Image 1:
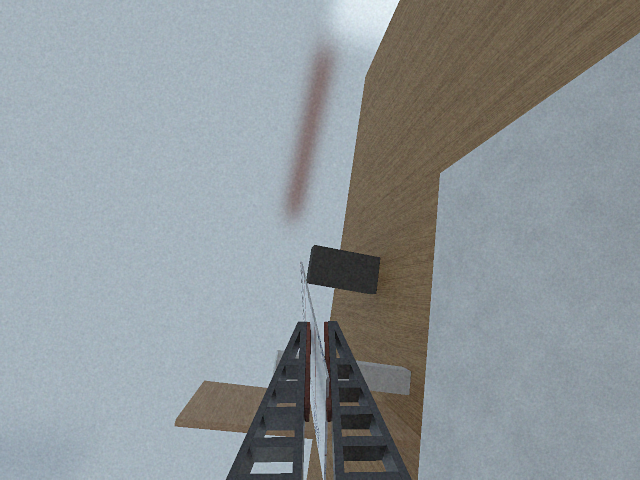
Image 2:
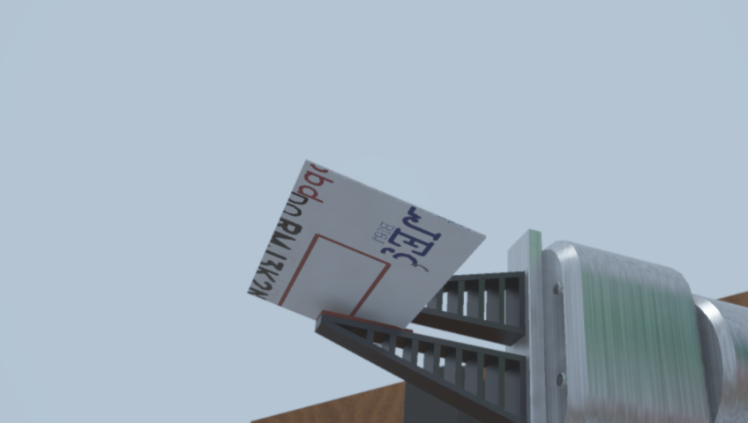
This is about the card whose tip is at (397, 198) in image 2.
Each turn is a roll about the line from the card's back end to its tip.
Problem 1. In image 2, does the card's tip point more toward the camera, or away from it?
Toward

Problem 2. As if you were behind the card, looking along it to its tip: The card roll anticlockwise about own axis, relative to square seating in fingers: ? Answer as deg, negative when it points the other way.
10

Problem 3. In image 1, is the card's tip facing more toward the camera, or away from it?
Away

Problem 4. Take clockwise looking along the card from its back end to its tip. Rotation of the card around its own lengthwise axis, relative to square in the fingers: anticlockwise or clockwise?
Anticlockwise

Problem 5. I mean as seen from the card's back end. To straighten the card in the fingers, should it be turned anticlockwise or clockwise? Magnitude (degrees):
Clockwise, 10°

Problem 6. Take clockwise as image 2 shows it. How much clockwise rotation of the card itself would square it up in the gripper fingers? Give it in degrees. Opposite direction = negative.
-10
